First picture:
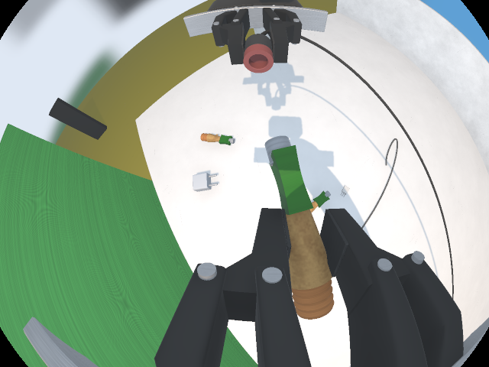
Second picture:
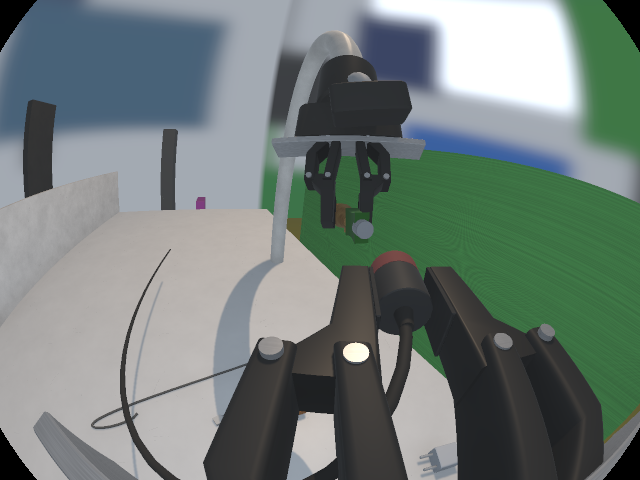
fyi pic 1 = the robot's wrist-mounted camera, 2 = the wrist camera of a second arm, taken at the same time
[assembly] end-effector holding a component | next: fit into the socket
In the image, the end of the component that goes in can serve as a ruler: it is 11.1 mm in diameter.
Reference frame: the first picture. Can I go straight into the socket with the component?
No. Swing the component's rear end 15.3° left and 8.6° closer to the camera, pivoting on its tip. Move the component 8.2 mm left and 3.6 mm closer to the camera. Then guide it straight in.
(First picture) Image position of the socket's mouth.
[258, 62]
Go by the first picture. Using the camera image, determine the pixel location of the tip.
[276, 141]
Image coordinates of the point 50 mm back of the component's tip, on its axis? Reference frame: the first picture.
[305, 253]
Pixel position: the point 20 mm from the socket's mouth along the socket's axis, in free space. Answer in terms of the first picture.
[258, 82]
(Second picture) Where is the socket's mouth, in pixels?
[393, 272]
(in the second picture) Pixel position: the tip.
[365, 230]
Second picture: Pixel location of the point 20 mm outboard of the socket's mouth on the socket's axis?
[386, 250]
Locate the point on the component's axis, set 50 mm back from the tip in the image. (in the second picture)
[345, 217]
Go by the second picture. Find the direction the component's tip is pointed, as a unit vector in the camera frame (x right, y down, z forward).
[0.13, 0.24, -0.96]
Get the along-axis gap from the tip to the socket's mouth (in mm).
54.8 mm
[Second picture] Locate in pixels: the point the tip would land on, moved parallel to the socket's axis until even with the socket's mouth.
[370, 279]
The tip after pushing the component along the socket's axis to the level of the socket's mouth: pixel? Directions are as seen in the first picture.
[272, 66]
